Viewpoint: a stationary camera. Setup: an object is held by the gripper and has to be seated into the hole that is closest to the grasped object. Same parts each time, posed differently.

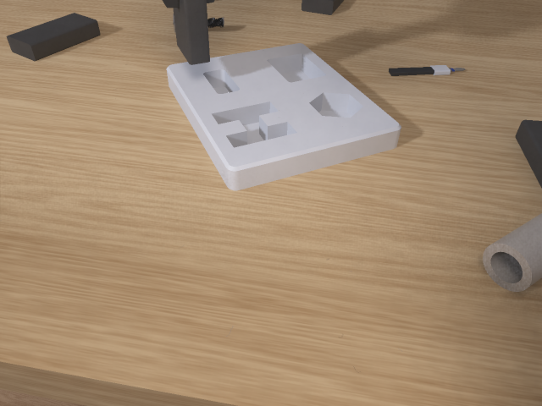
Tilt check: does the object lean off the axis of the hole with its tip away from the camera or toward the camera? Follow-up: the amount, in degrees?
3° away
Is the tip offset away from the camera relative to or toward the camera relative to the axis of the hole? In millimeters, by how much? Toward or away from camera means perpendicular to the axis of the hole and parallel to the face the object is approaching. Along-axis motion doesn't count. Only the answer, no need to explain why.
7 mm away
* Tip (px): [193, 52]
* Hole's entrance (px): [221, 81]
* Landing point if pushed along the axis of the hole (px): [195, 78]
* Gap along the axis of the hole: 19 mm

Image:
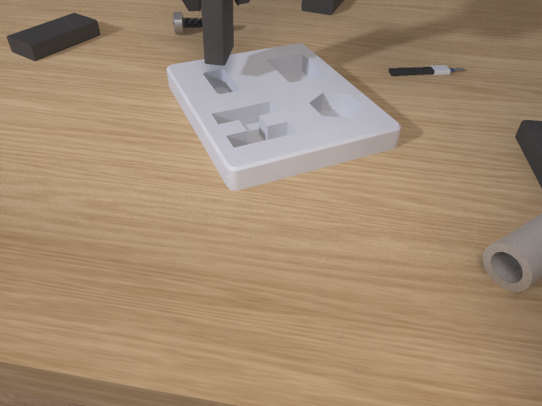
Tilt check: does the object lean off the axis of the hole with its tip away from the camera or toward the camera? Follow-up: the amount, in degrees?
1° away
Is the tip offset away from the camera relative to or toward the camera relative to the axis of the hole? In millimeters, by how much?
7 mm away
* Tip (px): [219, 54]
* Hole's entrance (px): [221, 81]
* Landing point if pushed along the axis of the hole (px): [221, 76]
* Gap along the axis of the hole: 16 mm

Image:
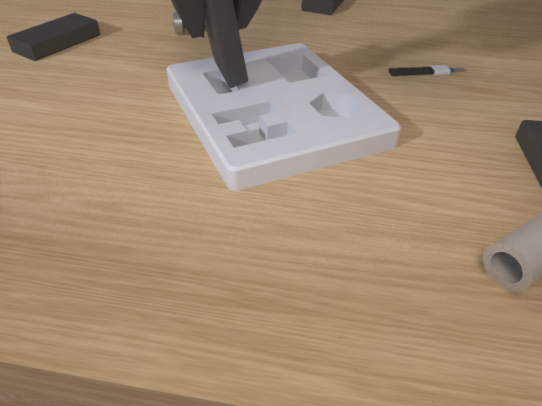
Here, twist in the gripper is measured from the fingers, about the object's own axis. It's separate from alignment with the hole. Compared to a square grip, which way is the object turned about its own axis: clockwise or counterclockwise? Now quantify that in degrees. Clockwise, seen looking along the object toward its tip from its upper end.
5° clockwise
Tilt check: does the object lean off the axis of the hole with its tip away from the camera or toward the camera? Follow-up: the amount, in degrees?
17° away
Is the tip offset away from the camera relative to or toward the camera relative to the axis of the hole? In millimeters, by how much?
1 mm away
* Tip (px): [230, 69]
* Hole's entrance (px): [221, 81]
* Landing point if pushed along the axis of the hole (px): [231, 80]
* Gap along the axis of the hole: 8 mm
